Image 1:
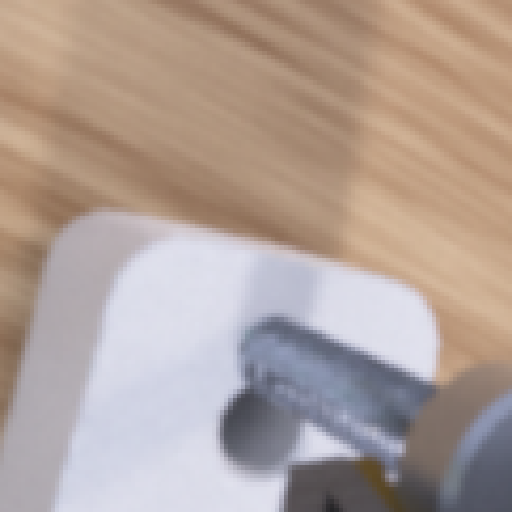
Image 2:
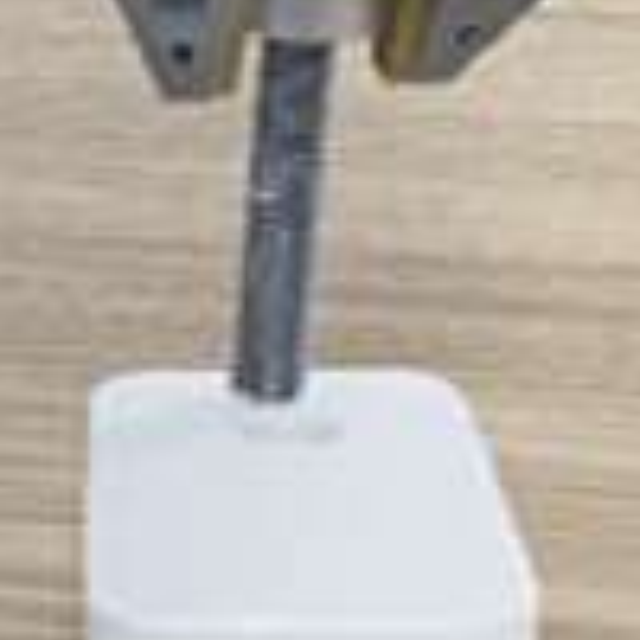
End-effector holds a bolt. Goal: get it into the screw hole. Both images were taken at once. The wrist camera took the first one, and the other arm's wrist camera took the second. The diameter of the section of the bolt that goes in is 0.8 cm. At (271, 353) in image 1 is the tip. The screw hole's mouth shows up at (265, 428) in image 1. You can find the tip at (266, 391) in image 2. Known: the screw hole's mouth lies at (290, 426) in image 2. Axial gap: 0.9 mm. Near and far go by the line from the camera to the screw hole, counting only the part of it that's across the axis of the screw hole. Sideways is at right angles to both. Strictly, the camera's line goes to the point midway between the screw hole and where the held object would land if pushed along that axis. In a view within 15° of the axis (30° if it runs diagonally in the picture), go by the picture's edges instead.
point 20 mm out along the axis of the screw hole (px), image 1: (352, 489)
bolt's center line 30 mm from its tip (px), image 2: (293, 88)
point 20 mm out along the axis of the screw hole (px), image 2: (295, 222)
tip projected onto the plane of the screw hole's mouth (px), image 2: (265, 400)
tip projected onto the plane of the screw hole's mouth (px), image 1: (267, 351)

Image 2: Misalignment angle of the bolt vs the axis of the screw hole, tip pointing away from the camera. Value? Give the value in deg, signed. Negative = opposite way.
+1

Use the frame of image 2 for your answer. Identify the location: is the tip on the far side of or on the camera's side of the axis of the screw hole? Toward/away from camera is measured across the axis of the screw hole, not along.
far side

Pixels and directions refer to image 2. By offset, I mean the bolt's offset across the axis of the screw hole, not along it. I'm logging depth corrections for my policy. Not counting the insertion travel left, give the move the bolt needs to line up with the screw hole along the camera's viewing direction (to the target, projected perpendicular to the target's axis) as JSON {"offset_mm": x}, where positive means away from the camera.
{"offset_mm": -7.3}

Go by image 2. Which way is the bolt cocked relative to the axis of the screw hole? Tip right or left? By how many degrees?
left, 4°

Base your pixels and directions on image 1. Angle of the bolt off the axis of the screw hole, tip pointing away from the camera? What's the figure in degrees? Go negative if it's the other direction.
-4
